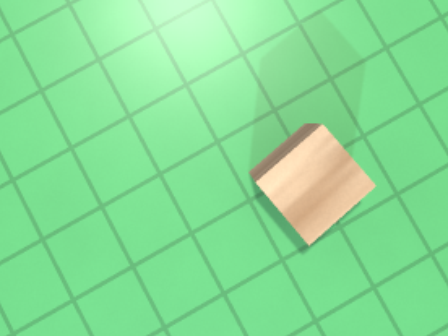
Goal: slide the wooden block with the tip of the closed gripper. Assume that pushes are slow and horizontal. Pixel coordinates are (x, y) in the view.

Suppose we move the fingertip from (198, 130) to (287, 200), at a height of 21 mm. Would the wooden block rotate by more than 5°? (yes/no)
yes
